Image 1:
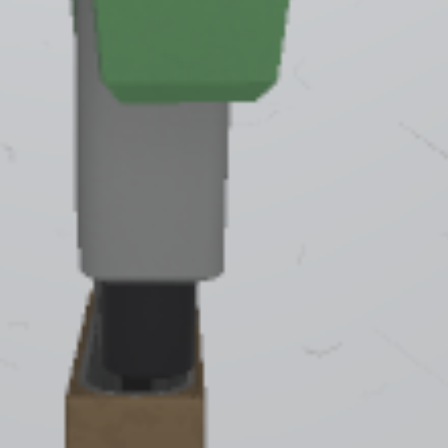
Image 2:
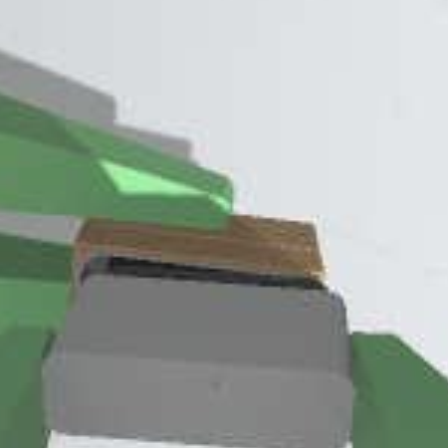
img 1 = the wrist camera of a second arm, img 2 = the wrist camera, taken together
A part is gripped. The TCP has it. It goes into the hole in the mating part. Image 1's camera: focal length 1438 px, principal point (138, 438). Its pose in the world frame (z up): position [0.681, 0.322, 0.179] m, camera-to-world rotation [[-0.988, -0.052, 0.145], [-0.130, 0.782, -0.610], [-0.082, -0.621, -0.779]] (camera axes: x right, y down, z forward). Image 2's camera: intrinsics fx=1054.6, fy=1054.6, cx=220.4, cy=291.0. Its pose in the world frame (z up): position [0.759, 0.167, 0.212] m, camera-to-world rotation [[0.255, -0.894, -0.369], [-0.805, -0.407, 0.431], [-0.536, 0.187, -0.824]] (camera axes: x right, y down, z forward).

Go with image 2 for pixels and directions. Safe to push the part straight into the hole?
Not yet. Swing the part's tail end 3 degrees to the right, pivoting on its leading end. Roll it 4 degrees clockwise, as seen from its tail end. Move the part 3.0 mm to the left. Then slide it straight in.
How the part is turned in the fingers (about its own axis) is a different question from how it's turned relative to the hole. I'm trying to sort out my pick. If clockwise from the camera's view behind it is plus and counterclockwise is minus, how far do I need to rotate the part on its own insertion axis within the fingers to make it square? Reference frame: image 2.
-2°
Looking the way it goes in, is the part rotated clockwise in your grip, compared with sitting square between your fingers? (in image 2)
Yes
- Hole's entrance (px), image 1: (139, 335)
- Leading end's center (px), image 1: (138, 316)
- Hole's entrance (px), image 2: (195, 291)
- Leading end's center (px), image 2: (215, 295)
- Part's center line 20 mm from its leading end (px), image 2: (204, 355)
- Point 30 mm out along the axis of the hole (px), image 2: (186, 384)
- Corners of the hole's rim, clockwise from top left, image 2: (83, 252), (314, 280), (305, 330), (78, 302)
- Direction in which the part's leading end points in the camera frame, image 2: [0.07, -0.39, 0.92]
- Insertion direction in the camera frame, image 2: [0.02, -0.38, 0.93]
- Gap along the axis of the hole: 1.0 mm
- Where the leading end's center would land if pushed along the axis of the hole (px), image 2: (215, 293)
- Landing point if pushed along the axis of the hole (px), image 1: (138, 326)
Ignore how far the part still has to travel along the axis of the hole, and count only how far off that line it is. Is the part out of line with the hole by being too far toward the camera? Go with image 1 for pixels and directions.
No
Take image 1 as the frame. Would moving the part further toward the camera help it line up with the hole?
Yes
